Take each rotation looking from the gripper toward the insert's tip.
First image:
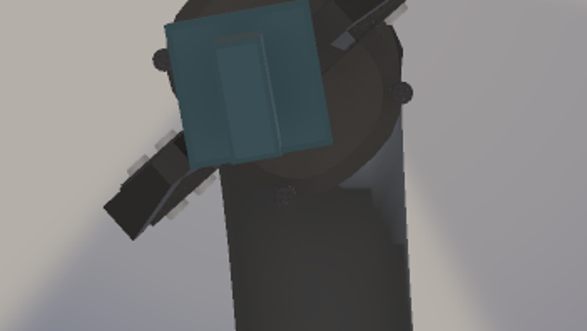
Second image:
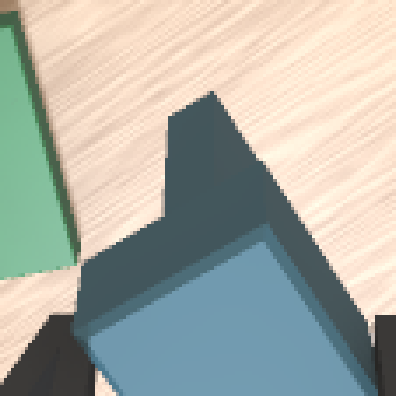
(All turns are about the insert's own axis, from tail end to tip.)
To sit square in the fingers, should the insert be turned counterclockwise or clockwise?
Clockwise
